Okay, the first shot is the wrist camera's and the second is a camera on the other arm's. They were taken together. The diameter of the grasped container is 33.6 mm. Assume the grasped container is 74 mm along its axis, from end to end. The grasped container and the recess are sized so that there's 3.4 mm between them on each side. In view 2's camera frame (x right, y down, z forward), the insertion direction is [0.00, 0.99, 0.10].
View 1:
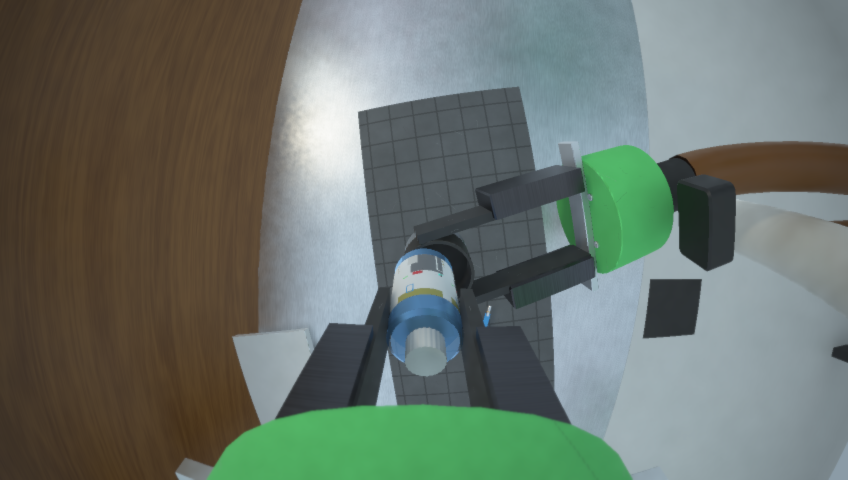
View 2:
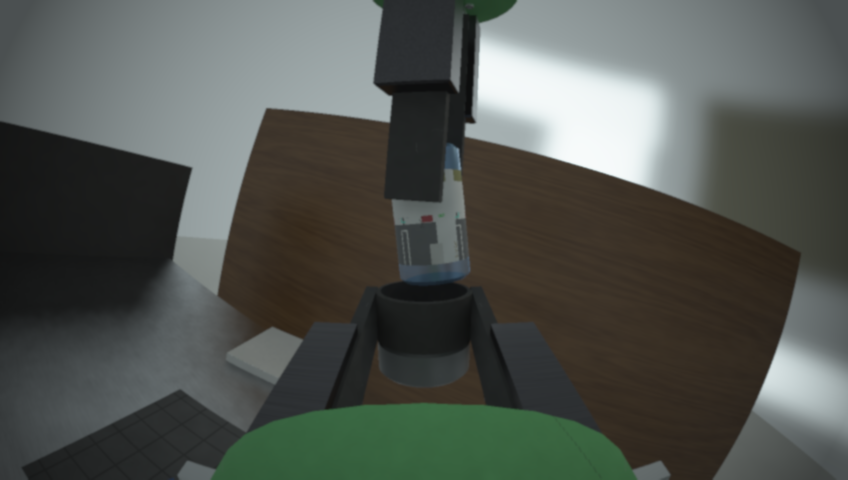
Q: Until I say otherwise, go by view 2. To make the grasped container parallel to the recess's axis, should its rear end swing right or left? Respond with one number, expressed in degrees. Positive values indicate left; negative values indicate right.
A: -6

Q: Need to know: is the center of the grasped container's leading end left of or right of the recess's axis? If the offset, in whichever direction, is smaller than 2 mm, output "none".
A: Right

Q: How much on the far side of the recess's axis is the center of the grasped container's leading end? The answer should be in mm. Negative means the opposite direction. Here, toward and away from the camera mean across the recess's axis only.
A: 7.3

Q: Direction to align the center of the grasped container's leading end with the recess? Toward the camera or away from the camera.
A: Toward
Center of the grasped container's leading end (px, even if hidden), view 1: (423, 273)
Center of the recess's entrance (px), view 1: (437, 275)
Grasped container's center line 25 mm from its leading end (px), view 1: (424, 296)
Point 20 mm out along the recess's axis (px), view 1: (439, 290)
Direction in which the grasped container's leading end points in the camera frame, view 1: [-0.01, -0.39, 0.92]
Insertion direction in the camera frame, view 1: [0.00, -0.30, 0.96]
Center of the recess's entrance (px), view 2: (424, 289)
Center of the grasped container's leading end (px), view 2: (435, 278)
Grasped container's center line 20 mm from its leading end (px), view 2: (431, 236)
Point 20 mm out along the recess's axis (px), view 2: (424, 246)
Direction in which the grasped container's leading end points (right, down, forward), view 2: [0.10, 0.99, 0.08]
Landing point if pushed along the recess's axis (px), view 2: (435, 286)
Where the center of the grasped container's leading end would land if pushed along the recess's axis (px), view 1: (423, 270)

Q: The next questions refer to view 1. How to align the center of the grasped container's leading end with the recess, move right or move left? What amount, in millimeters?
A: Right, 8.3 mm
